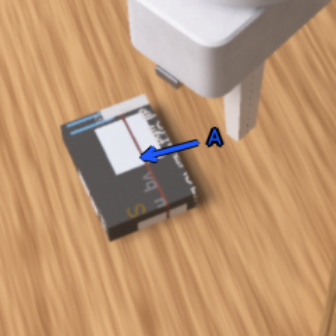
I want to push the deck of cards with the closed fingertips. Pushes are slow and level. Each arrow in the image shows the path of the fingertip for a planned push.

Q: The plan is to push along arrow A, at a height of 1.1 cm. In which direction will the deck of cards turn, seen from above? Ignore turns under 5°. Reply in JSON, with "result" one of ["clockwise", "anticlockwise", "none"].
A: {"result": "none"}
